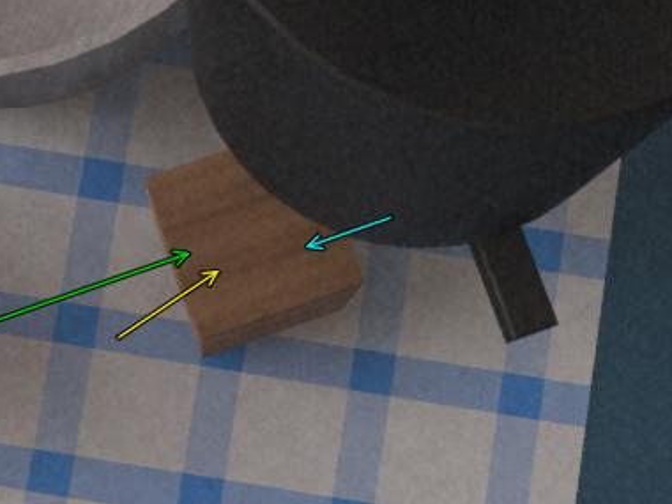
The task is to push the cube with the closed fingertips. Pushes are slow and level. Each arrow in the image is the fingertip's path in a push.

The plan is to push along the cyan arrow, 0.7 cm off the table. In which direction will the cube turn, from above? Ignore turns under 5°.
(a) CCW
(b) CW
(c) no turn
c
